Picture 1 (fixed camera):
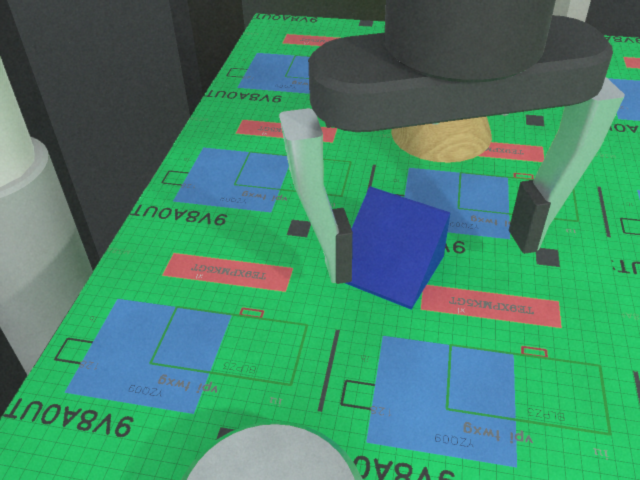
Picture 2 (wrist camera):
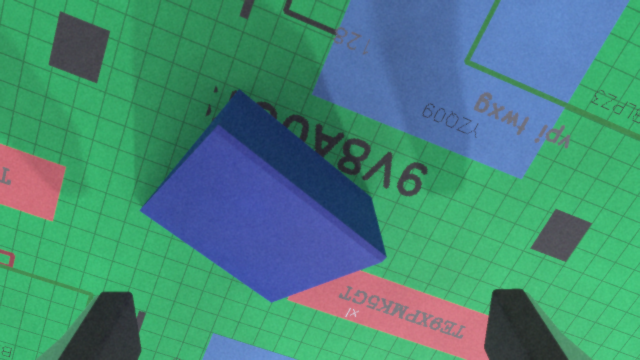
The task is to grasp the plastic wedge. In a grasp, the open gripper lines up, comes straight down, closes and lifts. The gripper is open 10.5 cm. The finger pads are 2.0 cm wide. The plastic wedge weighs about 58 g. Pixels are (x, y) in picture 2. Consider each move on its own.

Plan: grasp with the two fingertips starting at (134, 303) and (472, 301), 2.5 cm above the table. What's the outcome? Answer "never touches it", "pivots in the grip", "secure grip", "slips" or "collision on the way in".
slips

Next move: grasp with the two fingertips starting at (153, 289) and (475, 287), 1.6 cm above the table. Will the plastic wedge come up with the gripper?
No
